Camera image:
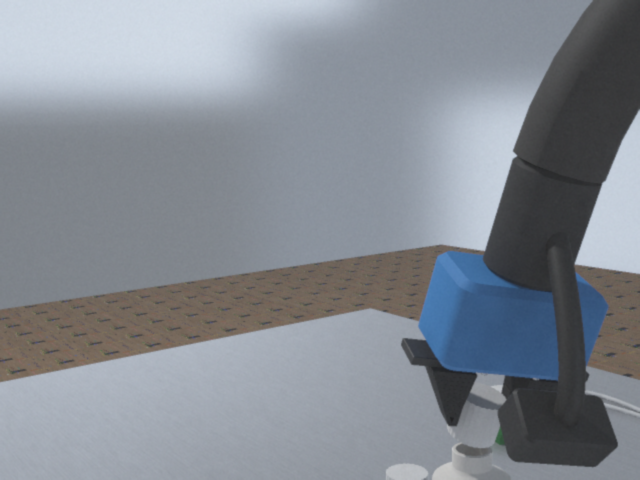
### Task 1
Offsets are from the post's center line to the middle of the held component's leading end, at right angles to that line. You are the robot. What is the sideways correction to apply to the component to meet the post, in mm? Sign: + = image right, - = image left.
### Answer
+1 mm
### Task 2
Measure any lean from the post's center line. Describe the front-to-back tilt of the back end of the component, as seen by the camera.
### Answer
Leaning toward the camera
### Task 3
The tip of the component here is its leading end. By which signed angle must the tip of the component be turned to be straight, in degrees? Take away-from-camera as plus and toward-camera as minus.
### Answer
-9°
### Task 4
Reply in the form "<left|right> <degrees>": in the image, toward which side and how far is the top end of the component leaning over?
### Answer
right 15
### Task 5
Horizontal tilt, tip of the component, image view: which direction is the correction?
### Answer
Right
